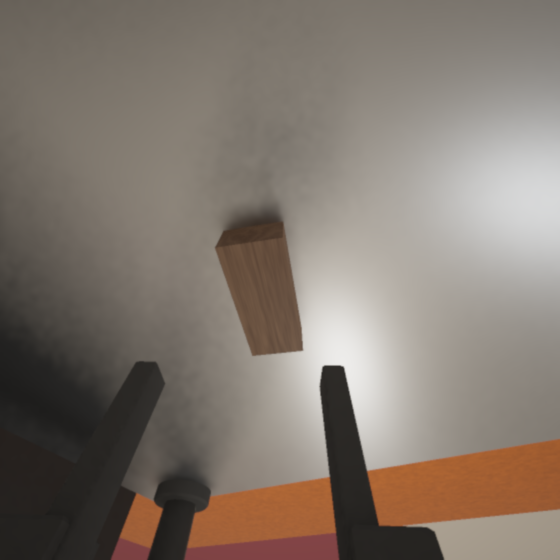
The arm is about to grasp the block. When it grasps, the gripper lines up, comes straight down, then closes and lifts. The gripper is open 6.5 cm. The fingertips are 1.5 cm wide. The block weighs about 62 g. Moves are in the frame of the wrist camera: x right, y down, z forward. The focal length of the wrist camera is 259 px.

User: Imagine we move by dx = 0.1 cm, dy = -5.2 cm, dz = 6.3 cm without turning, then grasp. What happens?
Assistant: It's held firmly, and lifts cleanly.
